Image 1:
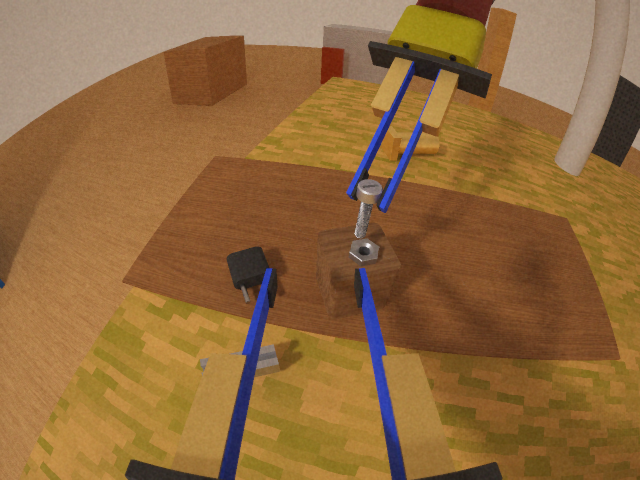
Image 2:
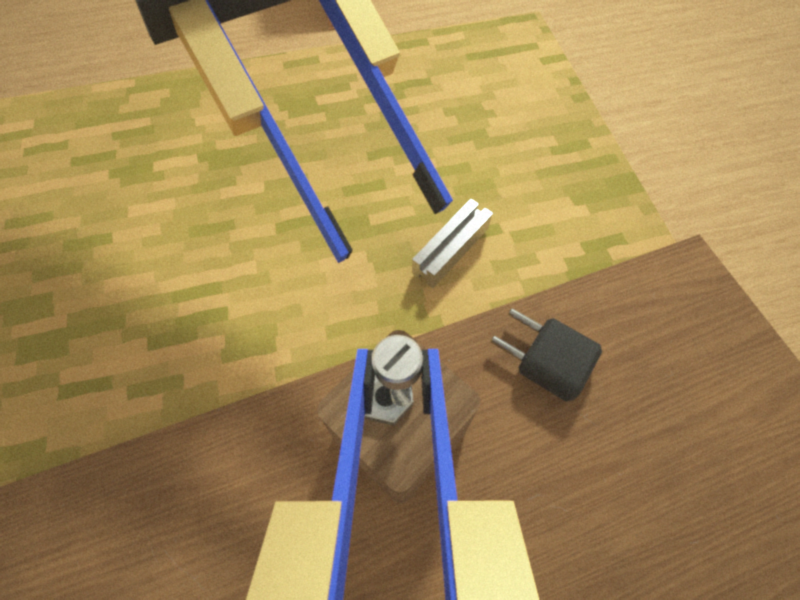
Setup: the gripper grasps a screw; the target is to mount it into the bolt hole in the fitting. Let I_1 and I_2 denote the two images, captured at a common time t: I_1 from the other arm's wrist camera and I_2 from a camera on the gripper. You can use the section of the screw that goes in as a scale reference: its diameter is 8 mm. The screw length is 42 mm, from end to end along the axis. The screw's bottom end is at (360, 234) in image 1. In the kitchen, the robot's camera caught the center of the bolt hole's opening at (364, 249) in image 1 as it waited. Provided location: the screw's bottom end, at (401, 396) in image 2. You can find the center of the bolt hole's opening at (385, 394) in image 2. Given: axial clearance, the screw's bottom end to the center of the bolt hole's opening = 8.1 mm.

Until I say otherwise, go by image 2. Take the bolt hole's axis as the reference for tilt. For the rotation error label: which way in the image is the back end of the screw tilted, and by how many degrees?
Left, 2°

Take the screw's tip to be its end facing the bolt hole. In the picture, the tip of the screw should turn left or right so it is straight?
left

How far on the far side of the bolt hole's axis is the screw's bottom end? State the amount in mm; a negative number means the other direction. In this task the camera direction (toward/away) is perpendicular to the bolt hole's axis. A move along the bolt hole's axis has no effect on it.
-3.6
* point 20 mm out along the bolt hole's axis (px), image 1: (369, 228)
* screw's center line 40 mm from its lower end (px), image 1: (370, 188)
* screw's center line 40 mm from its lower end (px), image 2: (397, 359)
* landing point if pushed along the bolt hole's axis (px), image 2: (402, 402)
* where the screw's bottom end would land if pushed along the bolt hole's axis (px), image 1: (358, 242)

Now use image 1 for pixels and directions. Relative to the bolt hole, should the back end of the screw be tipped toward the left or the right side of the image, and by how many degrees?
Toward the left side, 2 degrees

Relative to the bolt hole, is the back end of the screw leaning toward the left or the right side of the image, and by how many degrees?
Toward the right side, 2 degrees

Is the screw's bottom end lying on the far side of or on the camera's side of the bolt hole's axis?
far side

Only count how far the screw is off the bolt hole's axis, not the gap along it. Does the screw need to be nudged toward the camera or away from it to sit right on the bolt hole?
Toward it

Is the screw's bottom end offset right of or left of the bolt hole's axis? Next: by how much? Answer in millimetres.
left, 5.1 mm
